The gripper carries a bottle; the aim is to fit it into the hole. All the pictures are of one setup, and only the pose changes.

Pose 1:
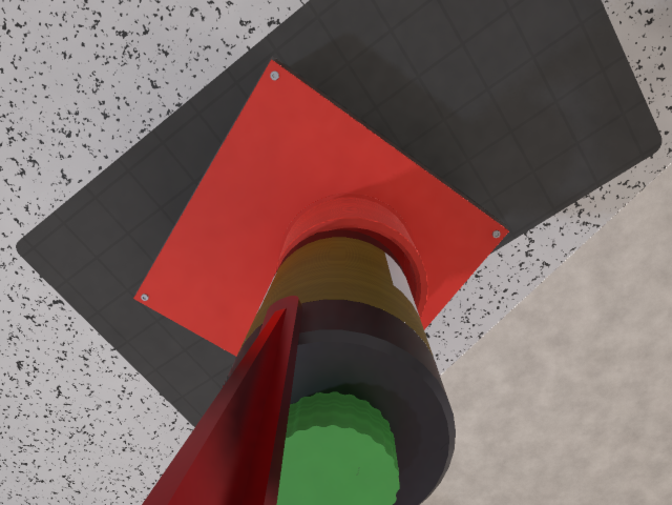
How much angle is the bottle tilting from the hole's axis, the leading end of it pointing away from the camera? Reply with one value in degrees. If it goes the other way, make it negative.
3
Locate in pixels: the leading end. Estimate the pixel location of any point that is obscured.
(340, 293)
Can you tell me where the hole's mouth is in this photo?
(350, 292)
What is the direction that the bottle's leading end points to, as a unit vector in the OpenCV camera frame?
[0.04, -0.30, 0.95]

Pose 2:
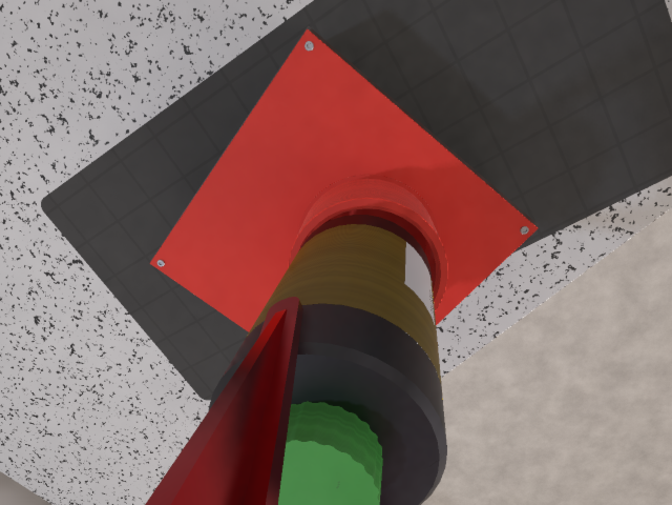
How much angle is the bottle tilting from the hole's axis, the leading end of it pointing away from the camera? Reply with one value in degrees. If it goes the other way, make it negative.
-2
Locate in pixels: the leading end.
(361, 277)
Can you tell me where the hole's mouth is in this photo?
(366, 276)
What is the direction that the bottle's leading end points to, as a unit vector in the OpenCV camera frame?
[0.17, -0.39, 0.91]

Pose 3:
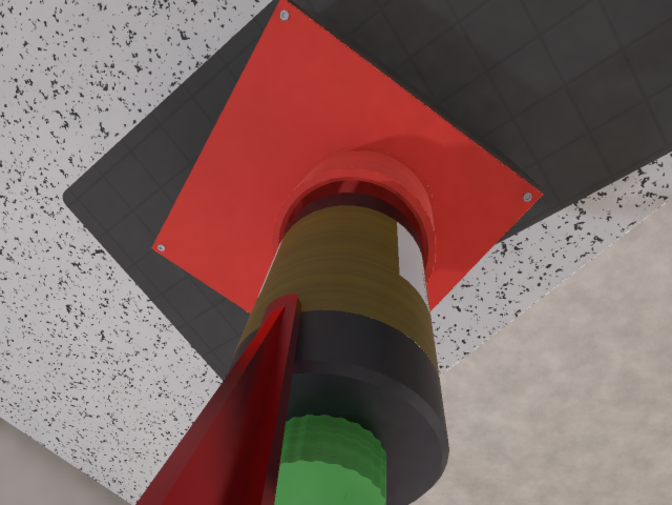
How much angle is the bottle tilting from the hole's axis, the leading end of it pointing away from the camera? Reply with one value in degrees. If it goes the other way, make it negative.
-6
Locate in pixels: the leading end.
(350, 255)
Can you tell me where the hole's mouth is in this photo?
(351, 251)
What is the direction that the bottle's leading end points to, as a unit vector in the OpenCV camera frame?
[0.10, -0.51, 0.85]
